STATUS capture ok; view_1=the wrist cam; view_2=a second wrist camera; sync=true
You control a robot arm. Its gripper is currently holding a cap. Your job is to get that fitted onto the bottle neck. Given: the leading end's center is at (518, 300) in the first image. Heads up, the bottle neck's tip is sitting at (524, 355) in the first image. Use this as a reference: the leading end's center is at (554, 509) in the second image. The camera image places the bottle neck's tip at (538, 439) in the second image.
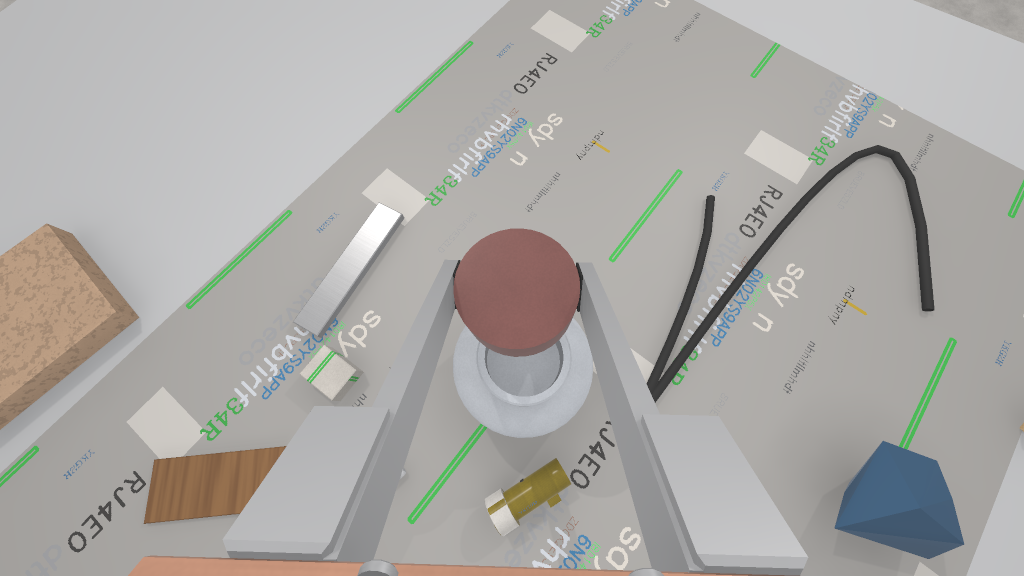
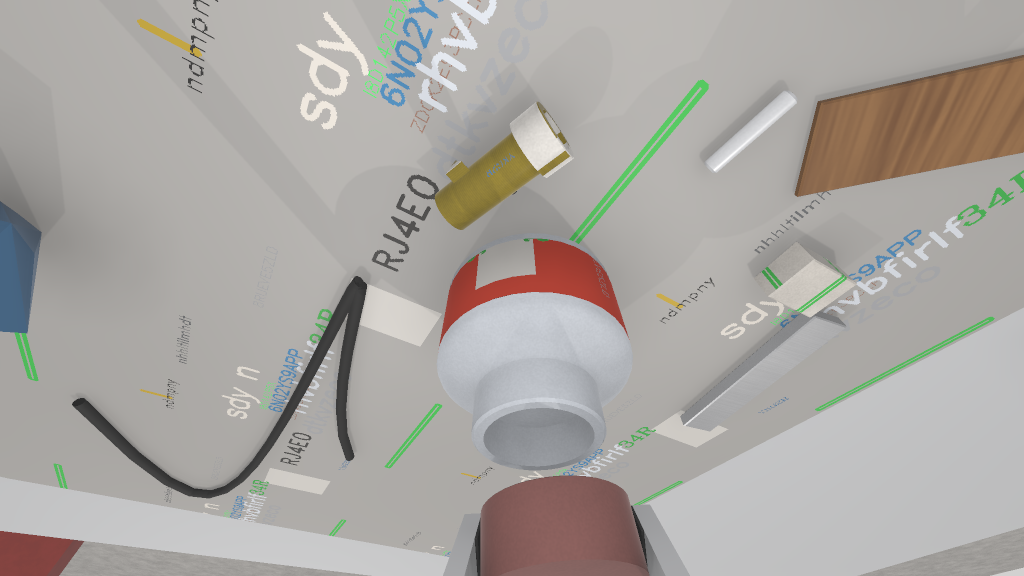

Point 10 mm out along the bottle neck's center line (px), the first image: (524, 352)
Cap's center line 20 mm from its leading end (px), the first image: (516, 286)
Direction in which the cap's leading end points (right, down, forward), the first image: [0.05, 0.30, 0.95]
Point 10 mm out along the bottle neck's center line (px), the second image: (540, 470)
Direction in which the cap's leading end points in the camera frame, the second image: [-0.05, -0.63, 0.77]
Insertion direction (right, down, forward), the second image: [-0.01, -0.64, 0.77]
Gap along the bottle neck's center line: 13 mm
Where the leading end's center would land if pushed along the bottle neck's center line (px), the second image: (551, 471)
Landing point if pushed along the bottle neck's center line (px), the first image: (518, 307)

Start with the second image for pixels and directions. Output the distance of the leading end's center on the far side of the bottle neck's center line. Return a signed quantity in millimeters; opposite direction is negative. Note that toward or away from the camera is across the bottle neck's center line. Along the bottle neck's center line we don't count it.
22

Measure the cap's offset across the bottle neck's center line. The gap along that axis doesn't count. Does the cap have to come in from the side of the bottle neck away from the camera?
Yes

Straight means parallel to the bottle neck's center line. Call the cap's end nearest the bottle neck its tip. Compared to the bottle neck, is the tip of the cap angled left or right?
Left.

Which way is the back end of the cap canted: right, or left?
It's canted right.
